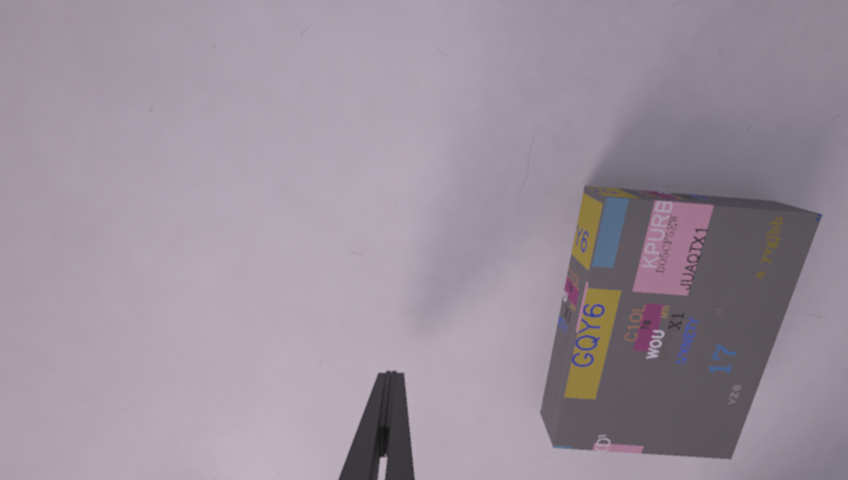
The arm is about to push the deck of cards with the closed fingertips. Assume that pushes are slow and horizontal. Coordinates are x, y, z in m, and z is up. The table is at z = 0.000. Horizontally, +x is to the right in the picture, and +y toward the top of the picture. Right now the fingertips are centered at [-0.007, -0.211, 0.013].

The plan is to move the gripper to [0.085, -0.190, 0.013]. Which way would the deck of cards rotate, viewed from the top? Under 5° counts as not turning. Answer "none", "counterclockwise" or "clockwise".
none

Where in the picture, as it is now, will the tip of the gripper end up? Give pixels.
[659, 329]

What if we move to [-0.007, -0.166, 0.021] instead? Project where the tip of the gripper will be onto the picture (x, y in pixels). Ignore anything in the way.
[386, 274]

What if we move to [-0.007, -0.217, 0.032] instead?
[388, 434]
